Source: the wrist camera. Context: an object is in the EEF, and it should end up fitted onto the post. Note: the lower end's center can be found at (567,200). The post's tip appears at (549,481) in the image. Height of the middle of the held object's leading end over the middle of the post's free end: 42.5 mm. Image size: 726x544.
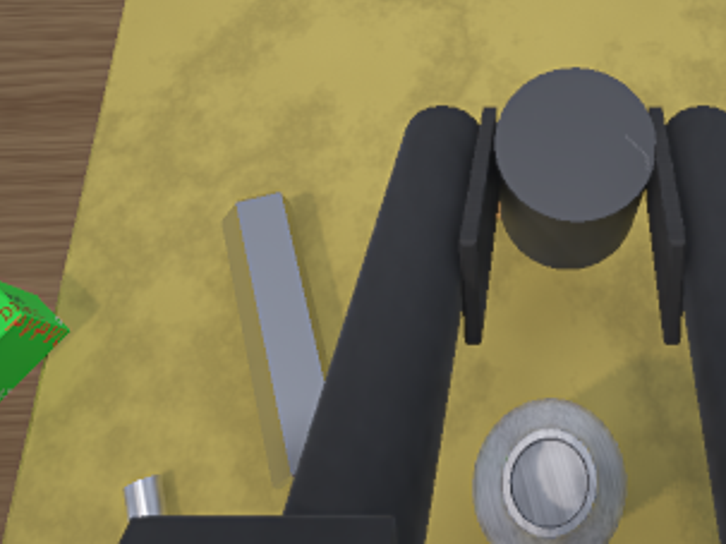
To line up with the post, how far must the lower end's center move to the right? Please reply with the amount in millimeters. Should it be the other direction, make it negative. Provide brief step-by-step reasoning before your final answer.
Lower end at (567,200), post at (549,481)
Gap along the axis ≈ 42.5 mm
Pushed straight on, it lands at (564,254)
Its miss has a component of 13.0 px to the right
Scale that way ≈ 4.82 px/mm
Offset = 13.0 / 4.82 = 2.7 mm
Answer: -2.7
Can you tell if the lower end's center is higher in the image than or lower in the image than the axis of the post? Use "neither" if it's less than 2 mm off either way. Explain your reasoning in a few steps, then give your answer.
Lower end at (567,200), post at (549,481)
Gap along the axis ≈ 42.5 mm
Pushed straight on, it lands at (564,254)
Its miss has a component of 226.3 px toward the top of the picture
Scale that way ≈ 5.22 px/mm
Offset = 226.3 / 5.22 = 43.4 mm
Answer: Higher
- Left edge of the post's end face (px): (500,481)
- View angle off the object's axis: 17°
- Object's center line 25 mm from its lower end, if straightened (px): (570,155)
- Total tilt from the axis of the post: 2°
